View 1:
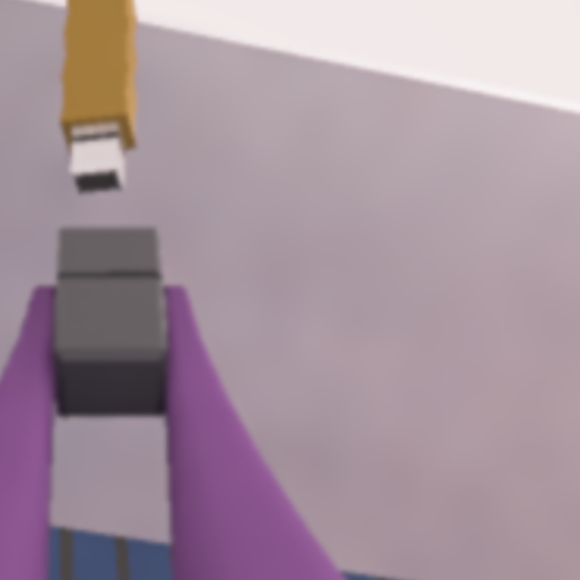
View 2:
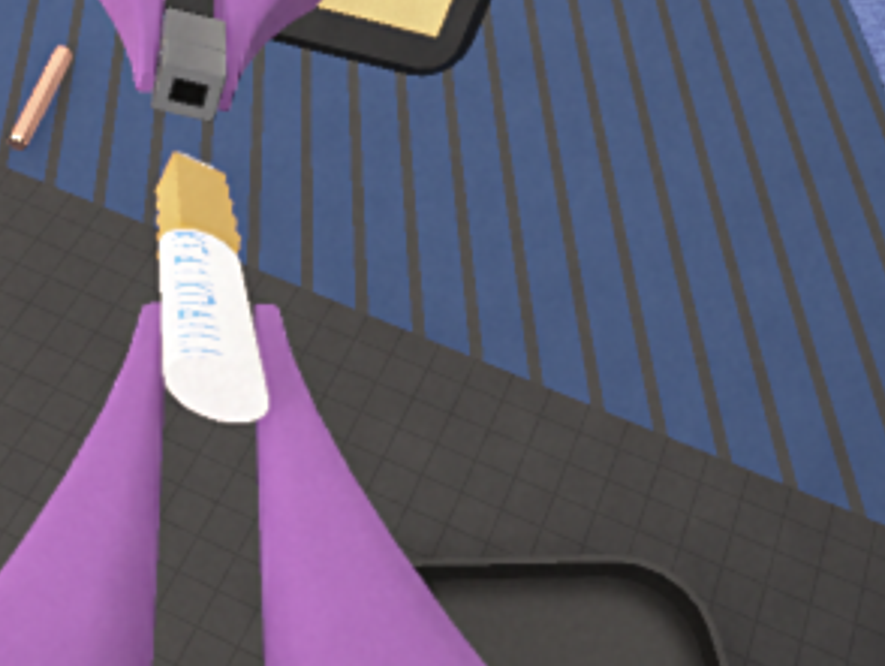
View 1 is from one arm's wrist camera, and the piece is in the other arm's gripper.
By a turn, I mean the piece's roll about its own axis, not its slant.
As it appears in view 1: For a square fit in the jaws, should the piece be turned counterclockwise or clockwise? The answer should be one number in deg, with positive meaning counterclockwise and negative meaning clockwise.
-25.0
